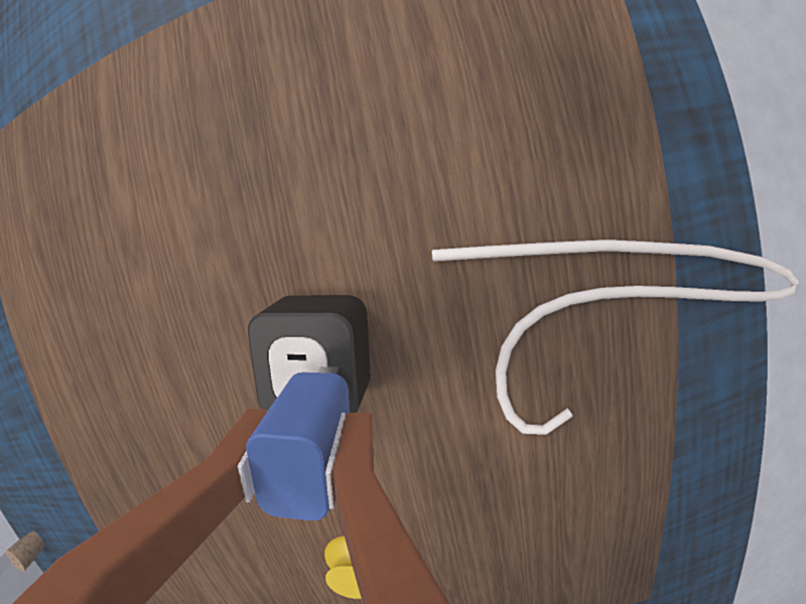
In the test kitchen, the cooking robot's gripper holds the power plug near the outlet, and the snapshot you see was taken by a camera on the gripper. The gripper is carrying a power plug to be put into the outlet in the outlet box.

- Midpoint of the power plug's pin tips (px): (331, 385)
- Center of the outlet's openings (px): (298, 374)
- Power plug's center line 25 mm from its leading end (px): (315, 420)
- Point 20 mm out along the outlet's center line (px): (279, 398)
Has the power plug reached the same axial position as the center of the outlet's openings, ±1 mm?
Yes
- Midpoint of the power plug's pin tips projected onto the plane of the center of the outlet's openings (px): (331, 384)
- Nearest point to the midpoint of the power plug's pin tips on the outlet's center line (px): (298, 374)
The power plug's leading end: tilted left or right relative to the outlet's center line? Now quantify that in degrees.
Left, 3°
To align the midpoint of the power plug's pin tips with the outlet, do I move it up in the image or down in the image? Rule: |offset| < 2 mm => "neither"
Up
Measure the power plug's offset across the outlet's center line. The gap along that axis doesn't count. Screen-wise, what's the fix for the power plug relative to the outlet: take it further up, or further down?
Take it further up on the screen.
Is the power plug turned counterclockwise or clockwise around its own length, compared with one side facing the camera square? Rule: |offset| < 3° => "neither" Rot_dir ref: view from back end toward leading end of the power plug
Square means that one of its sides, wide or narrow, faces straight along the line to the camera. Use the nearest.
Counterclockwise
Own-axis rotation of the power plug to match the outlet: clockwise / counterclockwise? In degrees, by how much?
Counterclockwise, 2°
